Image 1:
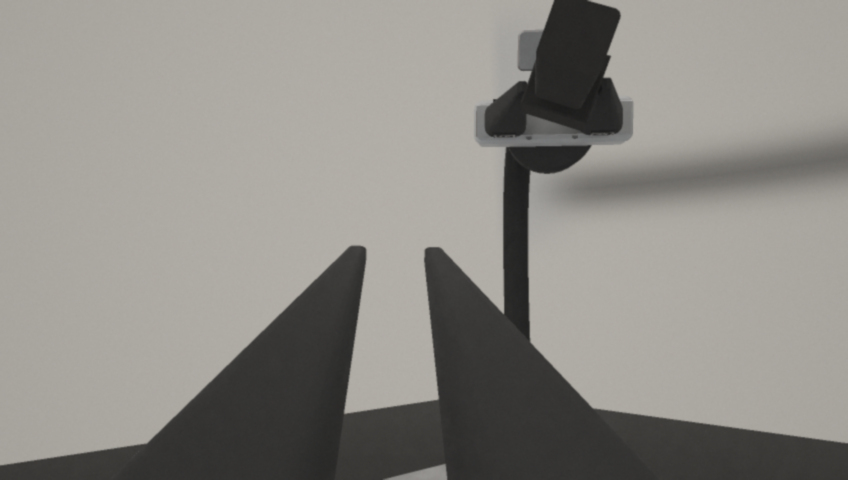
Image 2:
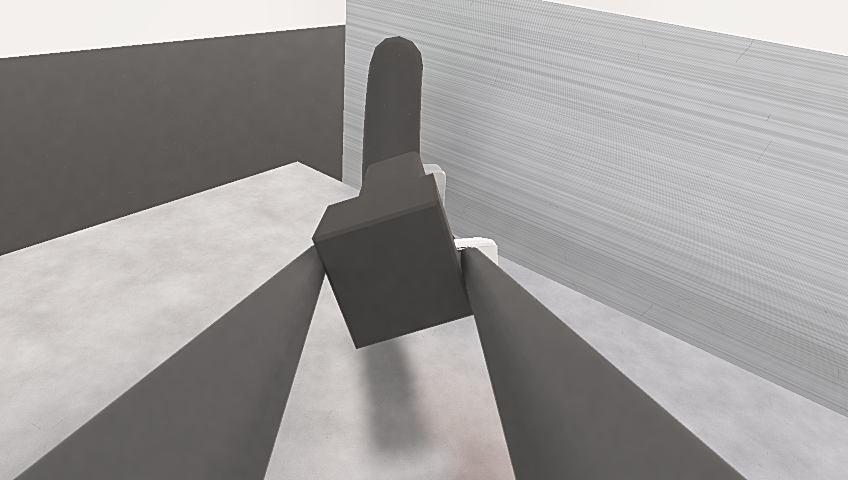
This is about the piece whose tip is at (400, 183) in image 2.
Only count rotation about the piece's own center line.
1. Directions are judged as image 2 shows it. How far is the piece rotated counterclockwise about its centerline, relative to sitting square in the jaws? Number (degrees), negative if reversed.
19
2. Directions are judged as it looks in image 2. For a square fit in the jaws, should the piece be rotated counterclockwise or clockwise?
clockwise
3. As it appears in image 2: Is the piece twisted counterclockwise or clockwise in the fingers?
counterclockwise
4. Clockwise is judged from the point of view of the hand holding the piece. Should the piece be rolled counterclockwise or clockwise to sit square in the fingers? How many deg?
19 degrees clockwise
